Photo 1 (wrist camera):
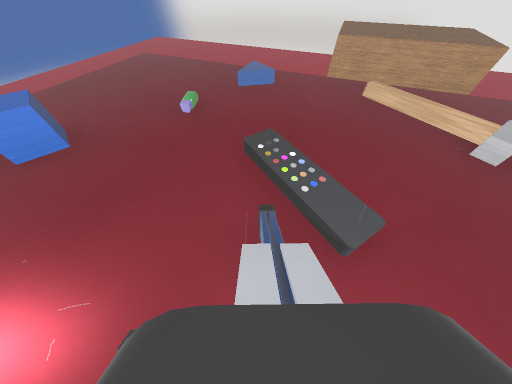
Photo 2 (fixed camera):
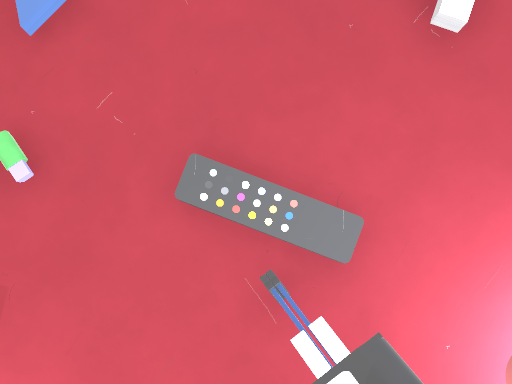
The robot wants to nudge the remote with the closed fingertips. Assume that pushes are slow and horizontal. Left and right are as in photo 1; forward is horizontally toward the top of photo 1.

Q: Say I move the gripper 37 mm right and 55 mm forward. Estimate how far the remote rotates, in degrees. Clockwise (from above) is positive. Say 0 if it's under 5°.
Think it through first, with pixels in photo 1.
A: The push goes from (265, 218) to (298, 174).
In photo 1, it goes mostly up.
The center of mass is at (298, 177).
The push's line passes through the center of mass.
Pushing up, through the center of mass, slides it with almost no turn.
Answer: 0

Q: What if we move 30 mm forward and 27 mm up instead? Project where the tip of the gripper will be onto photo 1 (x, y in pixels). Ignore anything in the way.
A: (266, 173)

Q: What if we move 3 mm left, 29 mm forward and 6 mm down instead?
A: (261, 196)

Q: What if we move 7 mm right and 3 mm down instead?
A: (273, 219)

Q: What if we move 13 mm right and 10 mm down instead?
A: (279, 223)

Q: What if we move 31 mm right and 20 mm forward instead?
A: (296, 200)
